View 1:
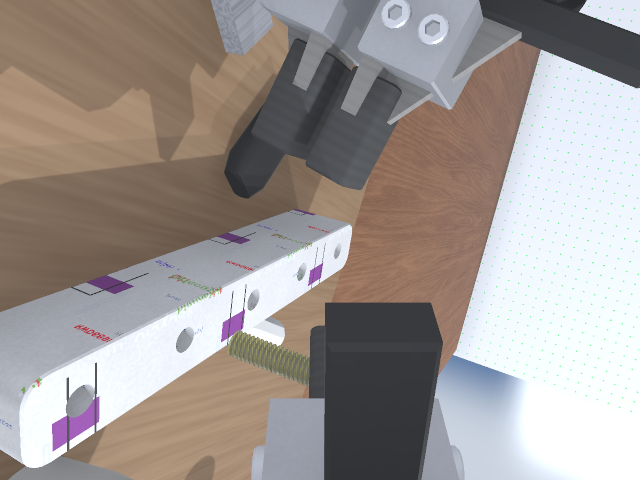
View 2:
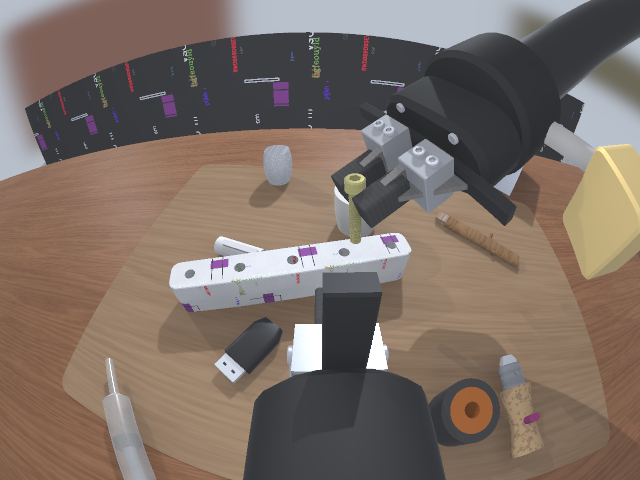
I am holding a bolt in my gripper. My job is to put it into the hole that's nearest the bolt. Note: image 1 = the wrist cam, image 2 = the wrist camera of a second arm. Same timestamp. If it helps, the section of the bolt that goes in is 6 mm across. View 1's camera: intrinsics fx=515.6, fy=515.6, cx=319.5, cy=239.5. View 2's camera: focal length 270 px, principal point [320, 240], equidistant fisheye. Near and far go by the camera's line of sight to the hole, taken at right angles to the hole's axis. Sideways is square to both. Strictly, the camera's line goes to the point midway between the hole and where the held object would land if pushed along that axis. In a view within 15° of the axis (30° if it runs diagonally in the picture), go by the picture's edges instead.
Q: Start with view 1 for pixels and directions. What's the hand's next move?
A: Tilt the bolt's back end 7° closer to the camera, pivoting on its tip. Shift the bolt 3.6 mm down in the image and 6.0 mm farther from the camera. Then push it straight in.
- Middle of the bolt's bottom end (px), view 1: [233, 342]
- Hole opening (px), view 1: [185, 339]
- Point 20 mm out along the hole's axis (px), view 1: [256, 370]
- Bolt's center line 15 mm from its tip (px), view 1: [296, 367]
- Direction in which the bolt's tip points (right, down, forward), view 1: [-0.92, -0.28, 0.27]
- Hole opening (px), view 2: [344, 252]
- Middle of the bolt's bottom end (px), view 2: [355, 240]
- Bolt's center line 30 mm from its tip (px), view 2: [355, 191]
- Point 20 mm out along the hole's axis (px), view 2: [347, 225]
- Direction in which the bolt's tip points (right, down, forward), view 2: [0.09, 0.72, 0.69]
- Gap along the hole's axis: 15.3 mm
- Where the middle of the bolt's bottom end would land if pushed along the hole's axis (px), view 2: [352, 259]
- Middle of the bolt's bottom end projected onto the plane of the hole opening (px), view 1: [178, 319]
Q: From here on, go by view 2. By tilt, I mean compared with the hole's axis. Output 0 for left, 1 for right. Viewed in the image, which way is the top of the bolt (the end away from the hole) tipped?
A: 0
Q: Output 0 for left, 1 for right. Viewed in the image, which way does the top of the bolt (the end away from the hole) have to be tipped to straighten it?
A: 1
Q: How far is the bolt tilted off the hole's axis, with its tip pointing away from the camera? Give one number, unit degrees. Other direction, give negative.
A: 0
